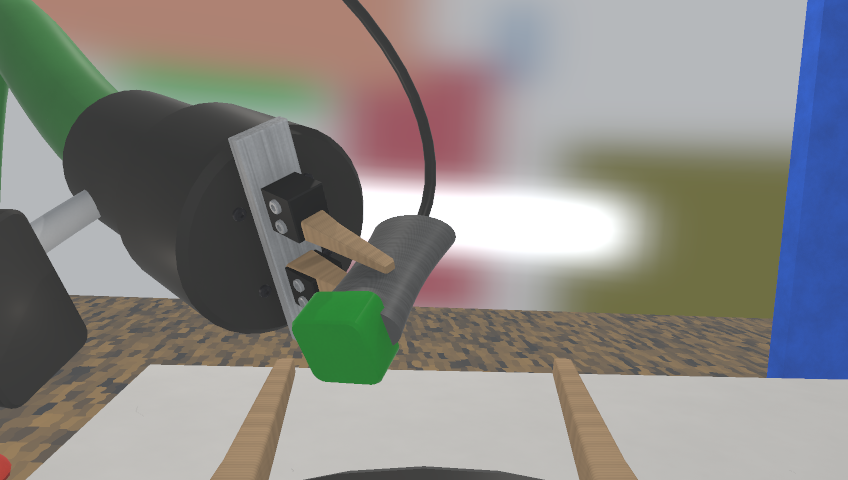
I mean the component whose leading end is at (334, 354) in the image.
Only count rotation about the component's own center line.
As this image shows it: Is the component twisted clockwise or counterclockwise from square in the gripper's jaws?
Counterclockwise
